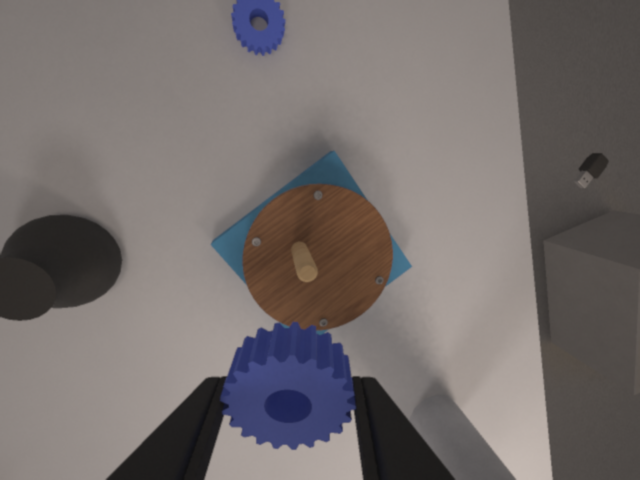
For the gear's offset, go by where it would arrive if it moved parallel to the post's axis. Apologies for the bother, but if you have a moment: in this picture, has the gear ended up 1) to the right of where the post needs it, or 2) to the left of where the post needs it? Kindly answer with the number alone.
2

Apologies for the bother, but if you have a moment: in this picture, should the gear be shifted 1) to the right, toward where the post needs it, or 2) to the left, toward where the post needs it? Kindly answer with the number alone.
1

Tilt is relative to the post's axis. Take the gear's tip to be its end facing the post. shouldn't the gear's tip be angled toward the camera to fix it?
no

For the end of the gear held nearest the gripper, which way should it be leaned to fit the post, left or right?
right
